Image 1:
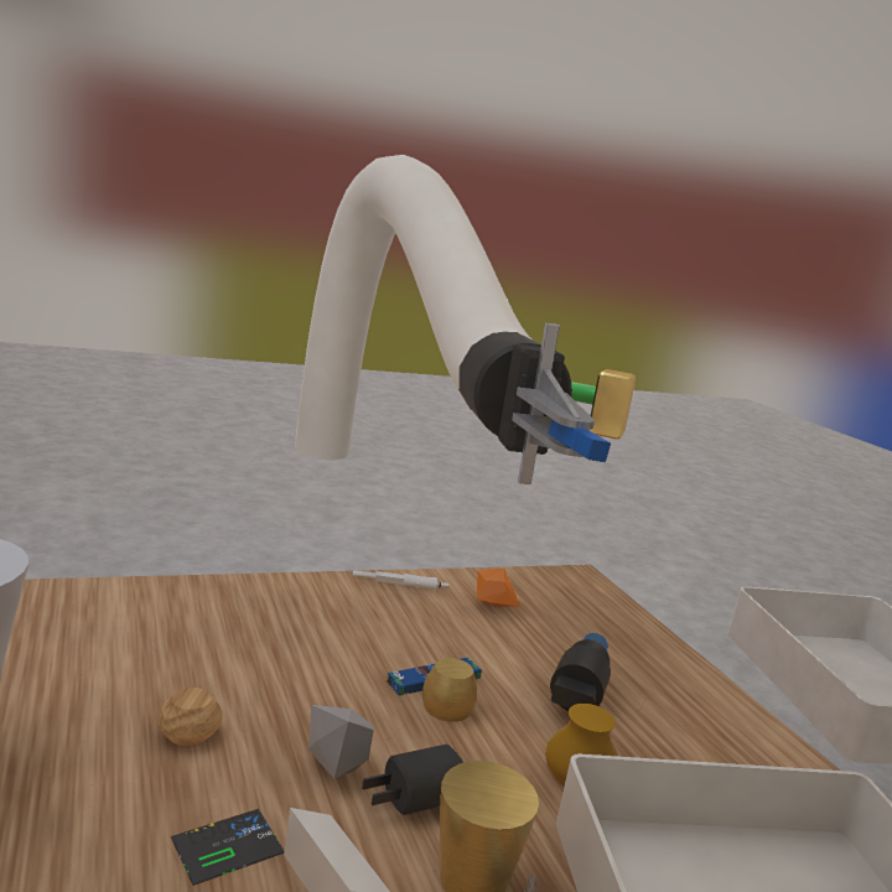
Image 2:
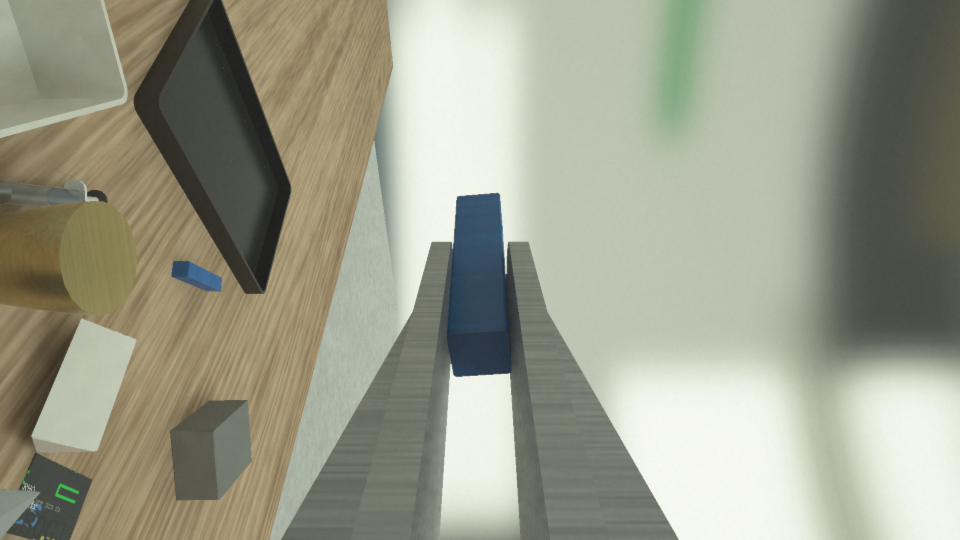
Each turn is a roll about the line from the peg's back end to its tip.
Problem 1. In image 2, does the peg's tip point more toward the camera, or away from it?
Away
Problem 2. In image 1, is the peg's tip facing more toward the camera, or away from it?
Toward
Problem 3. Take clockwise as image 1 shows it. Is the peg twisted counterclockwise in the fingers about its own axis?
No
